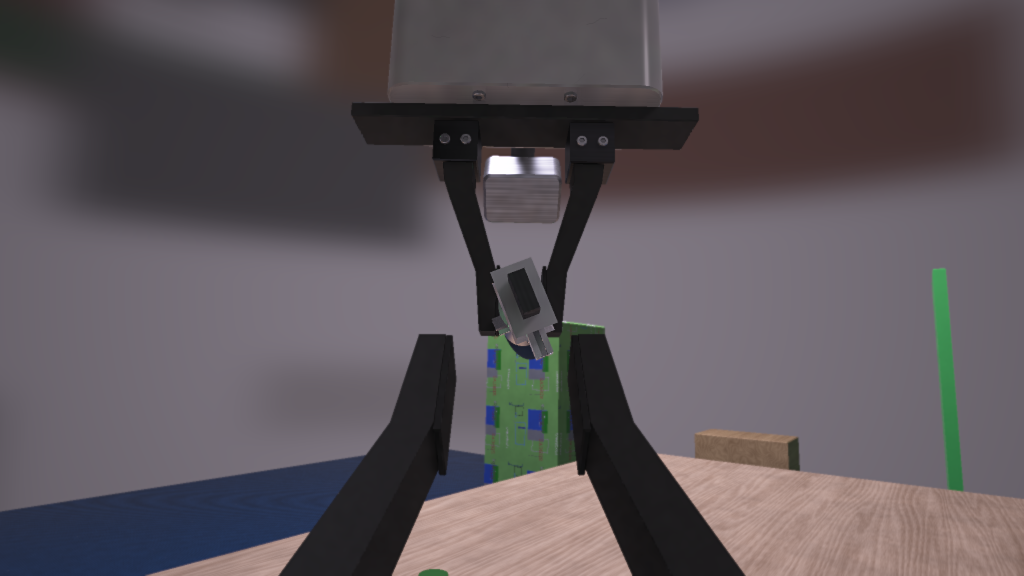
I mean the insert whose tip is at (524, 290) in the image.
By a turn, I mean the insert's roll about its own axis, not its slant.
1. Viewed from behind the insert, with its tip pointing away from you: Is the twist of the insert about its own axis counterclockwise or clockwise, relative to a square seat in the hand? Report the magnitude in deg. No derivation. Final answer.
Clockwise, 22 degrees
